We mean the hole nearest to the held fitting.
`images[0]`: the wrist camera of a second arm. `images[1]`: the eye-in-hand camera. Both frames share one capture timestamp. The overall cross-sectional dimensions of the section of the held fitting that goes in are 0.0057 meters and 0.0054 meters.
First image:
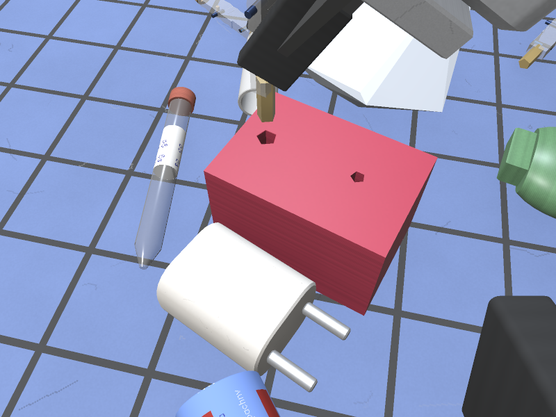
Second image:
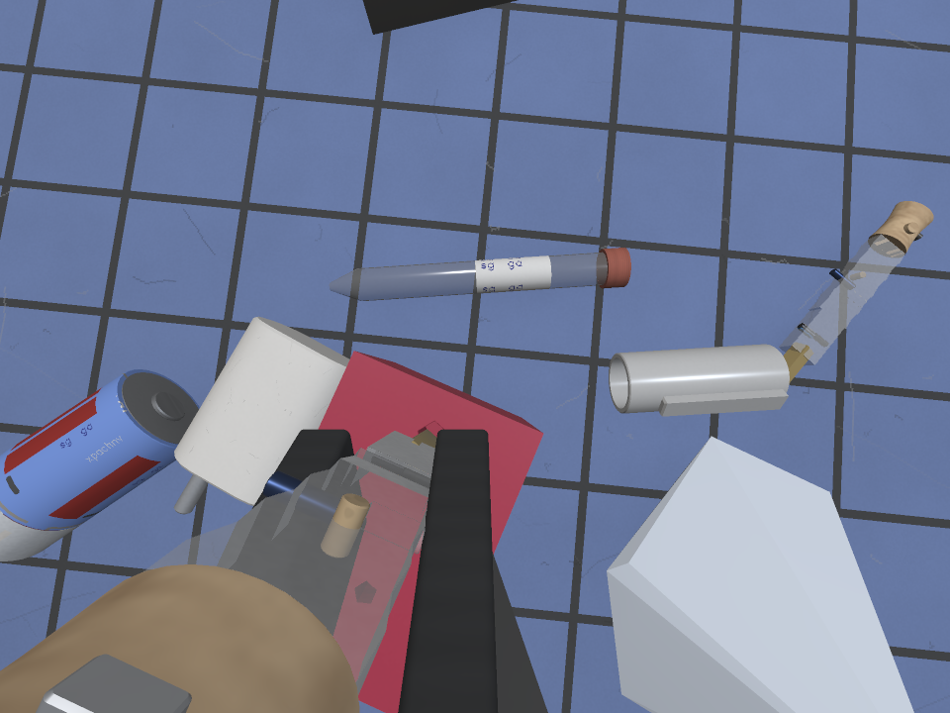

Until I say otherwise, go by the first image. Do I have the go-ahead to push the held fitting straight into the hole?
Yes. It's lined up and straight, so slide it straight in.
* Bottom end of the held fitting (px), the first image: (266, 116)
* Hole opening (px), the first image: (266, 137)
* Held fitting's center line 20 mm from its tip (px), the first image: (265, 64)
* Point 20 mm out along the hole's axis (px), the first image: (265, 90)
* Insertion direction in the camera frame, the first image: [-0.01, 0.58, 0.82]
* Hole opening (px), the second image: (432, 437)
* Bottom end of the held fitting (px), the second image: (425, 445)
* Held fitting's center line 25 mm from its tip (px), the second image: (397, 478)
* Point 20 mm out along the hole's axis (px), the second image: (418, 454)
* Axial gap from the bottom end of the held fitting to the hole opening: 9.6 mm
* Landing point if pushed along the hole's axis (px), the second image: (431, 438)
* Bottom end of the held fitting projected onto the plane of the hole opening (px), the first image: (267, 137)
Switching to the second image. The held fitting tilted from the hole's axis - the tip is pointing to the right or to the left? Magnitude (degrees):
0°
